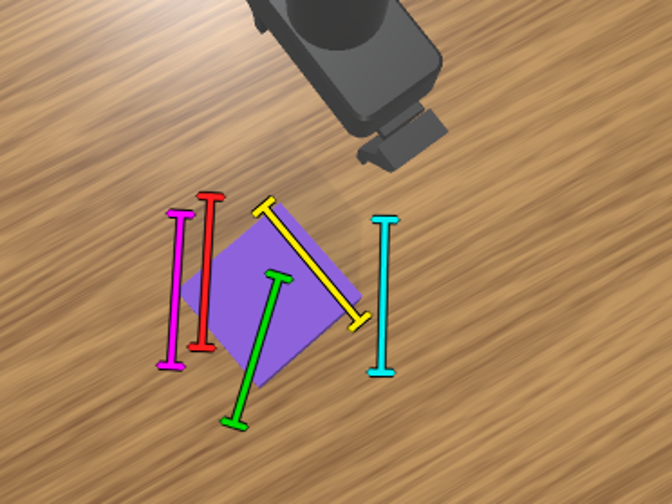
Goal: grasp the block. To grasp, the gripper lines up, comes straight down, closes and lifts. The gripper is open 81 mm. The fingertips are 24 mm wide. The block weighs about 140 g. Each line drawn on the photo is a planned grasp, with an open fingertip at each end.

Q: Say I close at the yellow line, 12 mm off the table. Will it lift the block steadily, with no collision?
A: Yes
